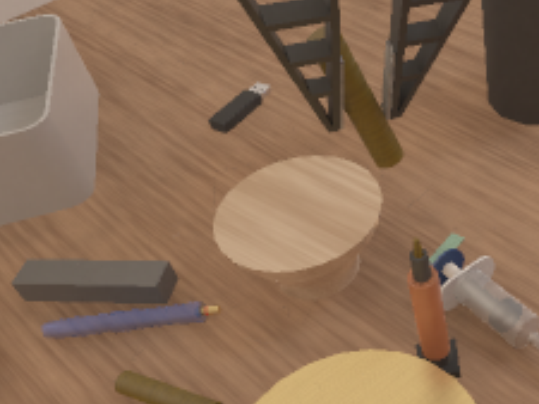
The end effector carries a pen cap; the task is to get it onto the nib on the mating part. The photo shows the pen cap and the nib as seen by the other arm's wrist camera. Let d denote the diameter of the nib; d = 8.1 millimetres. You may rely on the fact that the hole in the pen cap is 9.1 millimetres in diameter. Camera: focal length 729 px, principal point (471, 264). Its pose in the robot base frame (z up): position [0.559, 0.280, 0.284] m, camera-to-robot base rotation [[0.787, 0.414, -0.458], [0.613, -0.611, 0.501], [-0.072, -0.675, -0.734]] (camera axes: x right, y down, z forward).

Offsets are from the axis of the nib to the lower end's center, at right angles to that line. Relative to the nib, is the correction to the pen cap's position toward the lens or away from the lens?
Toward the lens
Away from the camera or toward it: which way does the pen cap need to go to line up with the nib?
toward
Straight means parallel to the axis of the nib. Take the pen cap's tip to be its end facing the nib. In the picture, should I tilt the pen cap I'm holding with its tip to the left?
Yes
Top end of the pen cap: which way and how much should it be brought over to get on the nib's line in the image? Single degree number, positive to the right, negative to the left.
15°
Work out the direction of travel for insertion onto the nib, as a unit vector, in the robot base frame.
[0.00, 0.00, -1.00]
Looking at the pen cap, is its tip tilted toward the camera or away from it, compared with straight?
toward
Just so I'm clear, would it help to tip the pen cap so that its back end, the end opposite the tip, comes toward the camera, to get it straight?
Yes
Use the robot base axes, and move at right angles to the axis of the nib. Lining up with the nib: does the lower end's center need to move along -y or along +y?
-y
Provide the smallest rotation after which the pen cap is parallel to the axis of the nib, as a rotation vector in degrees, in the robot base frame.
[-9, 13, 0]
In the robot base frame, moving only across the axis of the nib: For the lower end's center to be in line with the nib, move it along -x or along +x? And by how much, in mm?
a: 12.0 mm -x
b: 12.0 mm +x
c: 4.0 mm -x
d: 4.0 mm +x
b
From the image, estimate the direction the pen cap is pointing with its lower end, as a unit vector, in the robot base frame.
[0.22, 0.15, -0.96]
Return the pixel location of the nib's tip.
(415, 239)
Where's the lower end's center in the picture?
(390, 158)
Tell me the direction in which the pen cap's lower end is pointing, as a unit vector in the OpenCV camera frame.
[0.34, 0.65, 0.68]
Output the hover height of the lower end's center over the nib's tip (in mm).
31.3 mm
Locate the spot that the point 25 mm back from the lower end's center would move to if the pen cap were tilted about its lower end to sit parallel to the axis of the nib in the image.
(378, 102)
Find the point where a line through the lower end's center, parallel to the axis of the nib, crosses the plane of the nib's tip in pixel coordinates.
(402, 219)
